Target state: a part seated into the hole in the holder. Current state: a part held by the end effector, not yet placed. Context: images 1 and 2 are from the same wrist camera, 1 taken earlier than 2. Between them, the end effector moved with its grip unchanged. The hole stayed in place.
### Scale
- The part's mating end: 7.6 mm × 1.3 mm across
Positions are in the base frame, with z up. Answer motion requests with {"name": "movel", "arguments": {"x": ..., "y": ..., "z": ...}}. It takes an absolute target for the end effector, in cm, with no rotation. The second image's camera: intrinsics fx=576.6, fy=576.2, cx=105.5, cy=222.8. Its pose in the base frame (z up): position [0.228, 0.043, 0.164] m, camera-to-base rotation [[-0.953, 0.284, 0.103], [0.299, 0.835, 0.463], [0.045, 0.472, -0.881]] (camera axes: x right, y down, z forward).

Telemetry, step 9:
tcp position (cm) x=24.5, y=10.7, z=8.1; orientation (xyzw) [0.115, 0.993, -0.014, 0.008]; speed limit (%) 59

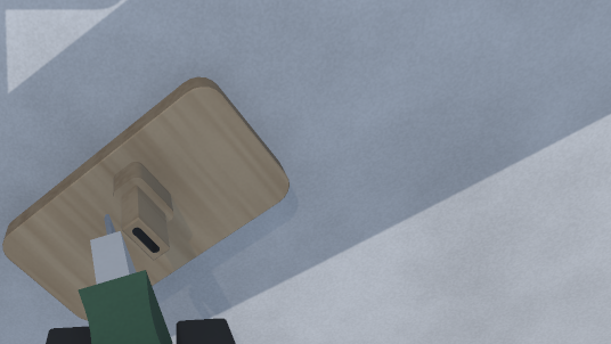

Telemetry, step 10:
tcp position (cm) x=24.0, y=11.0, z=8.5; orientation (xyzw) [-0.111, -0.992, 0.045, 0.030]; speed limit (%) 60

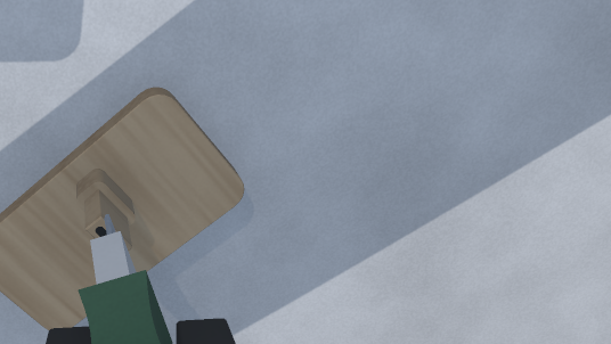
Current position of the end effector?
x=24.0, y=11.0, z=8.5
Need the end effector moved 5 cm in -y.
{"name": "movel", "arguments": {"x": 24.0, "y": 6.0, "z": 8.5}}
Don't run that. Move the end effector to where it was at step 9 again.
{"name": "movel", "arguments": {"x": 24.5, "y": 10.7, "z": 8.1}}
